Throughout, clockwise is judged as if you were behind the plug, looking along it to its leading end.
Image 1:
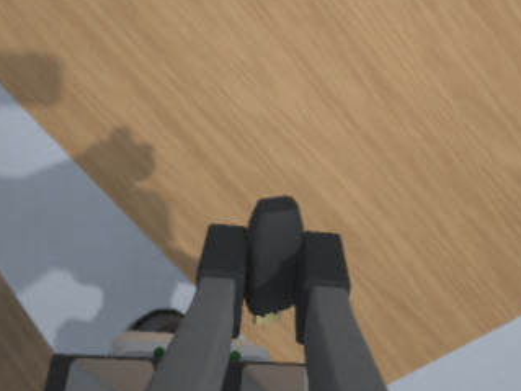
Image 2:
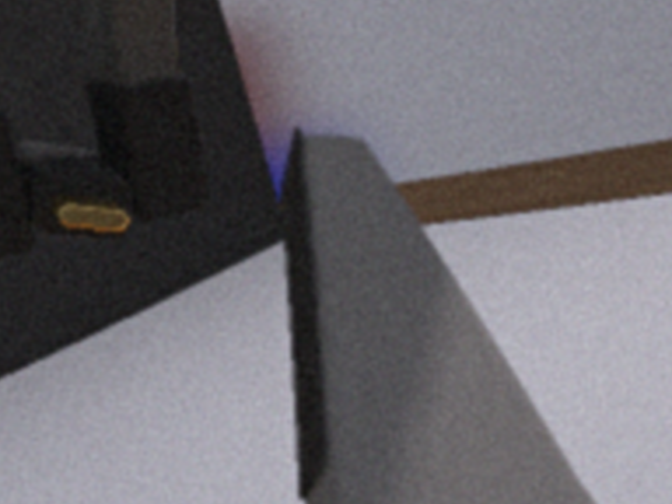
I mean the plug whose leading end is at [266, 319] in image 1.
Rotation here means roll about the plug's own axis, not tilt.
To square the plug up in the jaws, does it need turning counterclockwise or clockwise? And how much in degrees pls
21 deg clockwise

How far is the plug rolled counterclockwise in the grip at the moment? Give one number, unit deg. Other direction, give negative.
+21
